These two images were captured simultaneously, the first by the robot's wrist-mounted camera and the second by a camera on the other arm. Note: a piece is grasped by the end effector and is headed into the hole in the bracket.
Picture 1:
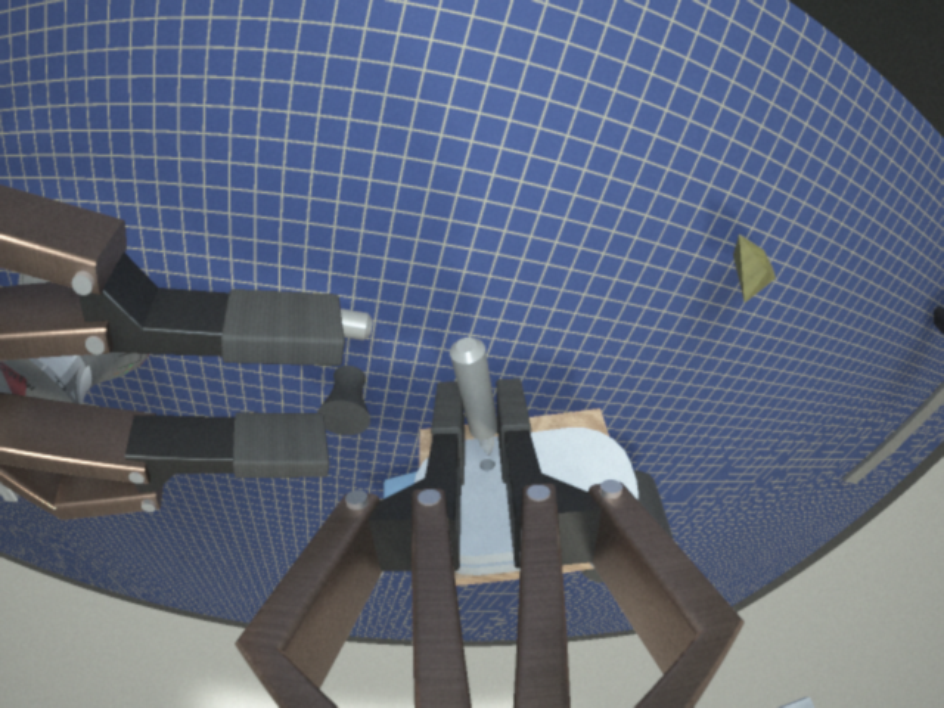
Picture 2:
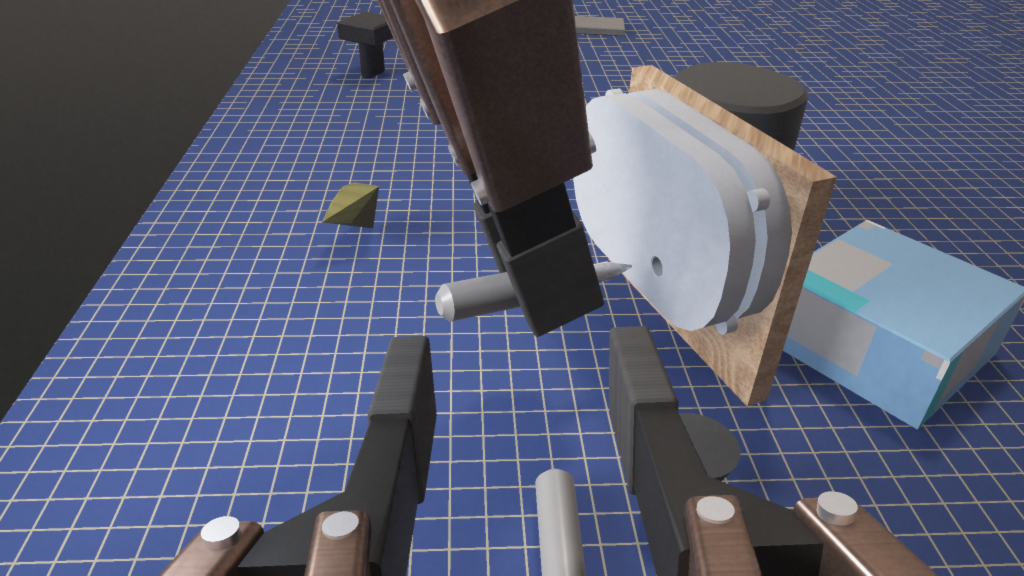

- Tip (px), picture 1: (489, 455)
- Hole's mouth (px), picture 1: (487, 464)
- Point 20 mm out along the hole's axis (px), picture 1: (483, 430)
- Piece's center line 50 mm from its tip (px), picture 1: (469, 358)
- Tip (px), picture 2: (631, 266)
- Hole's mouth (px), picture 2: (656, 266)
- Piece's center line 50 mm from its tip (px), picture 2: (458, 300)
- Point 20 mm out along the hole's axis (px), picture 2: (591, 281)
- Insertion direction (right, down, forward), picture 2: [0.92, -0.20, 0.33]
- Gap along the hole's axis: 7 mm
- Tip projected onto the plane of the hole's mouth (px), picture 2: (654, 260)
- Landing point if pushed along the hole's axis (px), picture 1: (490, 466)

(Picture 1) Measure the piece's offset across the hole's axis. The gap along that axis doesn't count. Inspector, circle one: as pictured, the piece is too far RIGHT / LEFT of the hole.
Right

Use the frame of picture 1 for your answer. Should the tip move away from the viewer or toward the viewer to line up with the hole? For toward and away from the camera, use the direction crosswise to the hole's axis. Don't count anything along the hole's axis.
Away

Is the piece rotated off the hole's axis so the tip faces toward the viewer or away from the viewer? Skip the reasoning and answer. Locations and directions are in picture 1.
Away

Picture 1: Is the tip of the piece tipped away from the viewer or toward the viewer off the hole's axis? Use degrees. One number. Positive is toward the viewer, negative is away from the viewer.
-4
